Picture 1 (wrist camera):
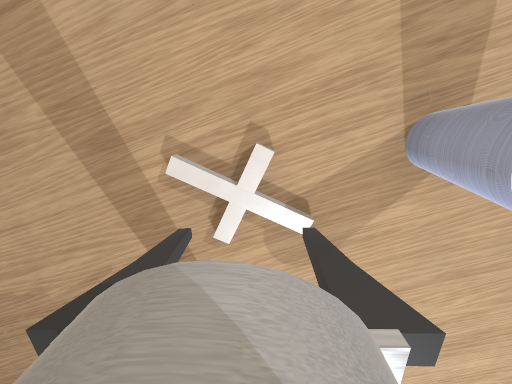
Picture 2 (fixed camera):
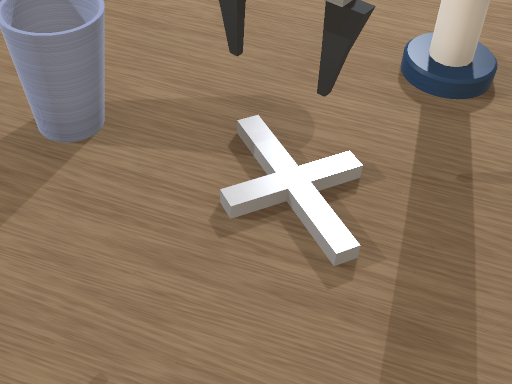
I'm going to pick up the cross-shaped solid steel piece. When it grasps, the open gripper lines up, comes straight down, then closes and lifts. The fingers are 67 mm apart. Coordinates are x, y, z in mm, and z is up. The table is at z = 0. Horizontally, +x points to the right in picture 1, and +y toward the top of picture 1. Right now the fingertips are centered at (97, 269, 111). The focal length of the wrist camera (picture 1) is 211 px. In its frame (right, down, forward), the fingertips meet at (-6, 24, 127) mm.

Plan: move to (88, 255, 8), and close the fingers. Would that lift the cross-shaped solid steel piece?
Yes.

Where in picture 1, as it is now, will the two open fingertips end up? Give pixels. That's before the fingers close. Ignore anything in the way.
(213, 197) and (275, 196)

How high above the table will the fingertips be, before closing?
8 mm

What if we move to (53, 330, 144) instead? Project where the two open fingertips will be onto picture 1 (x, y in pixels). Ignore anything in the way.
(32, 128) and (208, 124)

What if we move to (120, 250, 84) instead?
(234, 236) and (324, 236)
